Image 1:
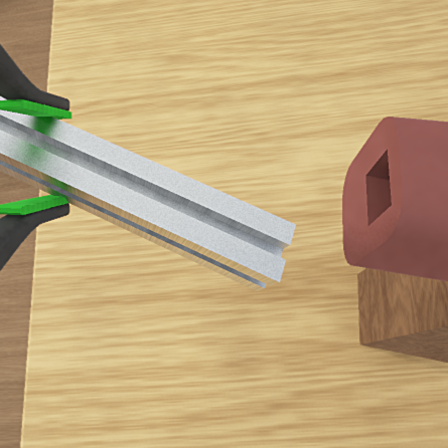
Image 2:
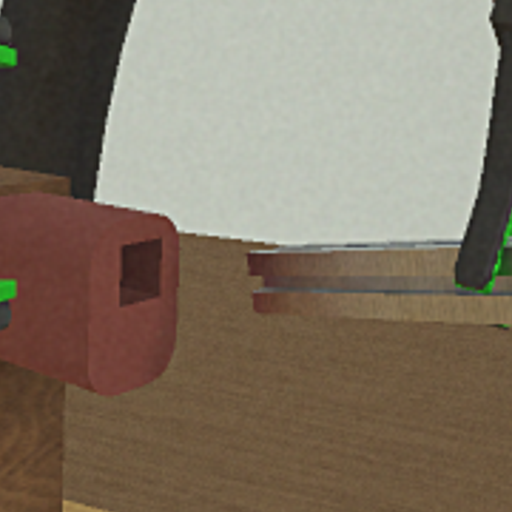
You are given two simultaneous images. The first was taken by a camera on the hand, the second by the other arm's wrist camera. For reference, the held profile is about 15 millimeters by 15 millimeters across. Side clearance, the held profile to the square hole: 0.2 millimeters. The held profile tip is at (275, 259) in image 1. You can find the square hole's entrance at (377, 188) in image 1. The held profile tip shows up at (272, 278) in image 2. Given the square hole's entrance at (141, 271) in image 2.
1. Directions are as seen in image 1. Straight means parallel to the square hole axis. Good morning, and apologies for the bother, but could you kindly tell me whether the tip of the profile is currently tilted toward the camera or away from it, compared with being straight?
Away
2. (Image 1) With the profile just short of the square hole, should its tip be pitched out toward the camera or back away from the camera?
Out toward the camera
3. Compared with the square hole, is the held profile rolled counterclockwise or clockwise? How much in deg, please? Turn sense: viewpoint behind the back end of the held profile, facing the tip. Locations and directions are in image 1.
Counterclockwise, 1.3°
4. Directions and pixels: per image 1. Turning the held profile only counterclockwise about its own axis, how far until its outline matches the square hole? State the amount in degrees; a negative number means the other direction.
-1.3
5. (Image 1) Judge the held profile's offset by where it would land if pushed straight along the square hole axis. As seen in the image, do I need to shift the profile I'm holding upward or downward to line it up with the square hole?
upward
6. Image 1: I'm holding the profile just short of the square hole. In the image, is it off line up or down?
down
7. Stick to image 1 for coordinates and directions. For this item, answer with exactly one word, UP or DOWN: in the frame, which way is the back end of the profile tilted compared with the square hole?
UP
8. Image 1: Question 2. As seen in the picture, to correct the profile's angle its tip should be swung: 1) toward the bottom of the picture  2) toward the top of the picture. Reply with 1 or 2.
2
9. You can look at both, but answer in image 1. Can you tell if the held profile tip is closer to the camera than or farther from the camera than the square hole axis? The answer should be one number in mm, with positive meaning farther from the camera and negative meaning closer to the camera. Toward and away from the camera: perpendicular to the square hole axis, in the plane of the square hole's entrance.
-7.5
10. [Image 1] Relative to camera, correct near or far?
Far
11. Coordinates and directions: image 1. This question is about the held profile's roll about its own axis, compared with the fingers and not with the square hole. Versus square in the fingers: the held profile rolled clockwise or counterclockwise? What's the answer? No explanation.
Counterclockwise
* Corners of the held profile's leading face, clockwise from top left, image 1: (272, 240), (295, 224), (279, 282), (257, 291)
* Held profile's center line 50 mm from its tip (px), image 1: (97, 177)
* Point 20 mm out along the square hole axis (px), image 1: (296, 178)
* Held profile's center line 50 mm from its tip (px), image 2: (434, 278)
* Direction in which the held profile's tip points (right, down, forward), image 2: [-0.60, 0.09, 0.79]
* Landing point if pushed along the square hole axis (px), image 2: (197, 262)
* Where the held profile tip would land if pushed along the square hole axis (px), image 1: (381, 277)
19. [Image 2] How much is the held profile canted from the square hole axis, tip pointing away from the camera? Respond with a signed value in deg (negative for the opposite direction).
15.6
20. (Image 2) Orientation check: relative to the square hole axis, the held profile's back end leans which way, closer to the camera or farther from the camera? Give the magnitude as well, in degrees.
Closer, 15.6°
